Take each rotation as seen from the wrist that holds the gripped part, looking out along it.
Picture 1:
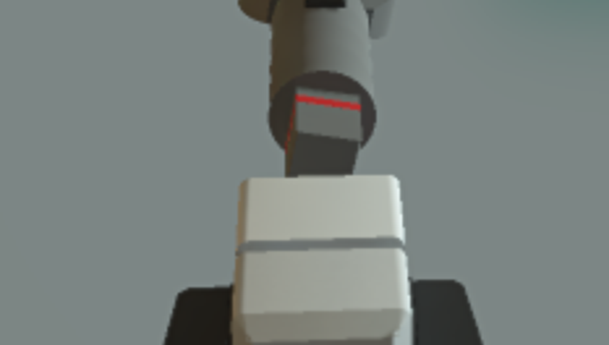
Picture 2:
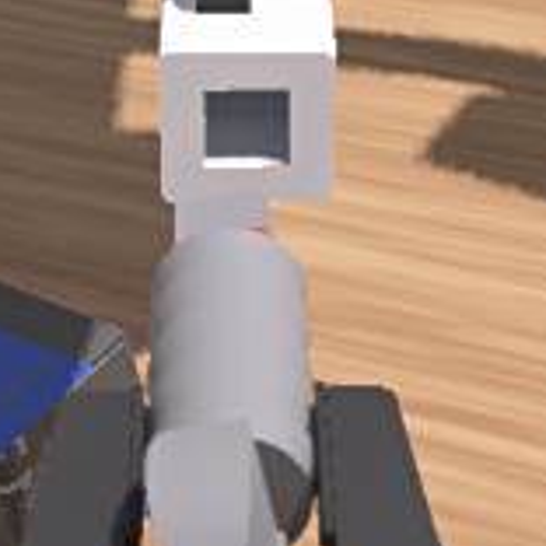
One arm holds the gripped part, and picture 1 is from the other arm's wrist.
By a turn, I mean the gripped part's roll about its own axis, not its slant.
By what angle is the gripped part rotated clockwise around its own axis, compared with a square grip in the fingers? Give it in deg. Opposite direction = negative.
-12

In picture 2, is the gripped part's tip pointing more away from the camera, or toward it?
away

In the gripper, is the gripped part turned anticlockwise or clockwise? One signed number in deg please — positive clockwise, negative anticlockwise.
-12
